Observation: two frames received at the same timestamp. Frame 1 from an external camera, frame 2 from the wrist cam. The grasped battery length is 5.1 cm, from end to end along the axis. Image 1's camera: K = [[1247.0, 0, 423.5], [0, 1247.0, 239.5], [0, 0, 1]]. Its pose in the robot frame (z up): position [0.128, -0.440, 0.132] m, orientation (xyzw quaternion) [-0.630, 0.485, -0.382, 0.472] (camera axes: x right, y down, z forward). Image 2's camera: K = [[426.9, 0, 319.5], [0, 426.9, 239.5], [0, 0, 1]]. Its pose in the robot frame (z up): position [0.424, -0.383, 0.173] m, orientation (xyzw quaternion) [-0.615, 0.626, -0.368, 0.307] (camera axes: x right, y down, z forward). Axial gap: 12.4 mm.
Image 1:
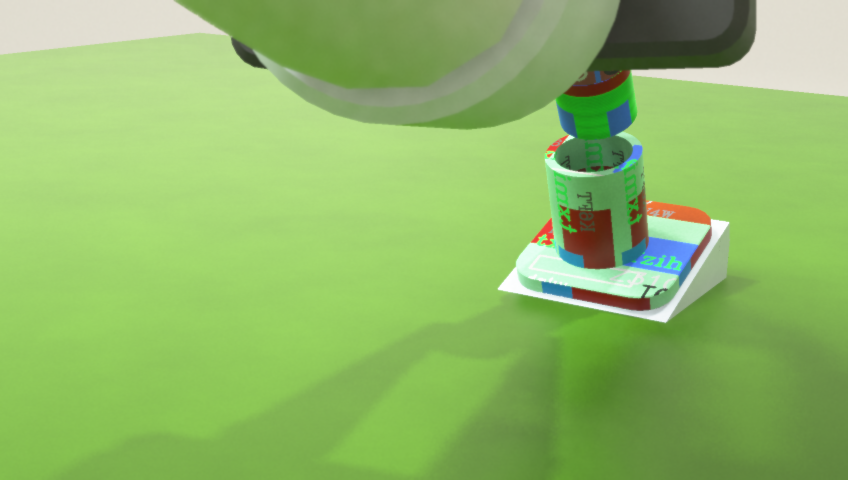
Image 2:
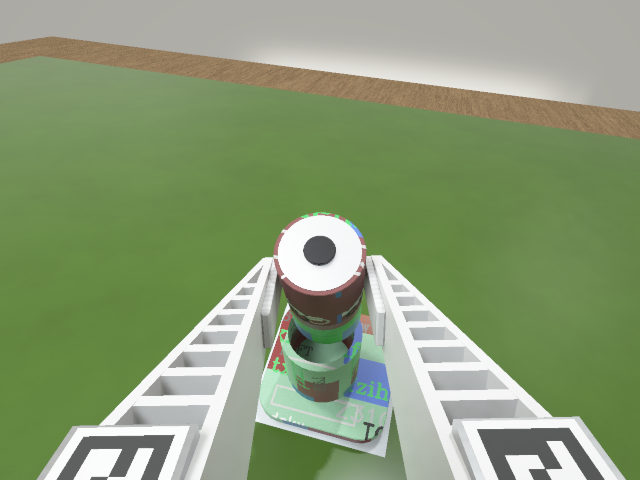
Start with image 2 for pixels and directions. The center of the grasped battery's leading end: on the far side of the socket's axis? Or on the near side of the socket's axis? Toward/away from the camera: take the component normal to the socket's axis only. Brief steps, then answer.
Image 2: tip at (326, 310), socket at (321, 331)
Image 1: tip at (598, 116), socket at (593, 152)
Let g be the gap along the axis, d the offset away from image 2's camera, and s the offset to the right in image 2
s ≈ 2.5 mm
In image 2 it looks 7.7 mm out along the axis: 0.44 g + 0.9 d - 0.01 s = 7.7
In image 1 it looks 11.8 mm out along the axis: 0.87 g + 0.48 d - 0.09 s = 11.8
Solving: g = 12.4 mm, d = 2.5 mm
Answer: Far side
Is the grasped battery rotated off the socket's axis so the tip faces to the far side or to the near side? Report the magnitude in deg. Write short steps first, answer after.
If it were straight, the grasped battery would be seen about 29° from end-on
It's seen about 19° from end-on
Its back end leans 29 - 19 = 10° to the near side, so its tip points to the far side
Answer: Far side, 10 deg
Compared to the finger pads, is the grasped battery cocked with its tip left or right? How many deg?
Right, 2 deg
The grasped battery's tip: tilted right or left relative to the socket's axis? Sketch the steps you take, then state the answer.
Tip at (326, 310)
50 mm back along its center line: (319, 251)
If it were straight, that would be at (325, 226)
The difference has a component of 6.7 px left
At about 3.53 px/mm, that's 6.7 / 3.53 = 1.9 mm
Its back end leans asin(1.9 / 50) = 2° that way, so its tip points right
Answer: Right
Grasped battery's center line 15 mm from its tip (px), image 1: (592, 80)
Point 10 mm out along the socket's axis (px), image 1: (590, 126)
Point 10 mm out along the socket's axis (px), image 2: (320, 319)
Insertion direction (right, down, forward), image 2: [0.02, 0.62, 0.79]
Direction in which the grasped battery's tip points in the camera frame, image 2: [0.05, 0.47, 0.88]
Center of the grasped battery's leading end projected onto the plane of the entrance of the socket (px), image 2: (327, 325)
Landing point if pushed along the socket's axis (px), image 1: (601, 148)
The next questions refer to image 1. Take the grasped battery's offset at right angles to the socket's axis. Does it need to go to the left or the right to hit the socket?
left
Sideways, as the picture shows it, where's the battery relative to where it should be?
Too far right
